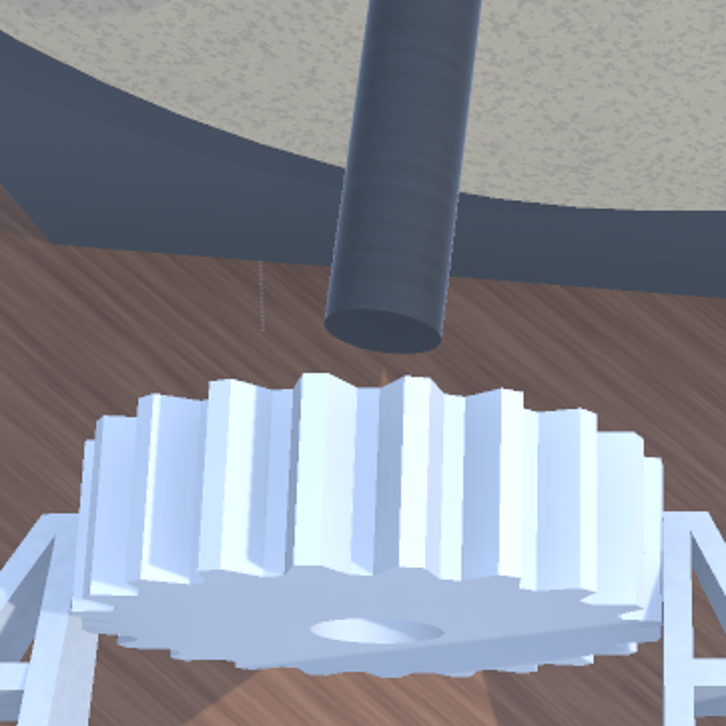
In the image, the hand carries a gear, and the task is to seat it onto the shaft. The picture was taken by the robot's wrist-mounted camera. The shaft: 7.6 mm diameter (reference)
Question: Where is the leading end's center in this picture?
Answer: [383, 471]
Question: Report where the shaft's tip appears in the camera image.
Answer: [382, 332]
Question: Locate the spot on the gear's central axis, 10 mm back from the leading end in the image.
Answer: [377, 624]
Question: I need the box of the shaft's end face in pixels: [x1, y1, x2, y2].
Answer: [324, 309, 441, 353]
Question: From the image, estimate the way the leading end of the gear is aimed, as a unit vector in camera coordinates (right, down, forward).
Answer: [-0.01, -0.97, 0.23]
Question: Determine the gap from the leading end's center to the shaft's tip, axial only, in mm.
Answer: 9.4 mm
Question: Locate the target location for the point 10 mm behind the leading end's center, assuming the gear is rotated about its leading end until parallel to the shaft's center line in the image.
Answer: [363, 624]
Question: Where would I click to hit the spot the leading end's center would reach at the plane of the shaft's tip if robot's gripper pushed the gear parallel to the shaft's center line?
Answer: [400, 334]
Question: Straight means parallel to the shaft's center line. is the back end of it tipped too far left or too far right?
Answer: right
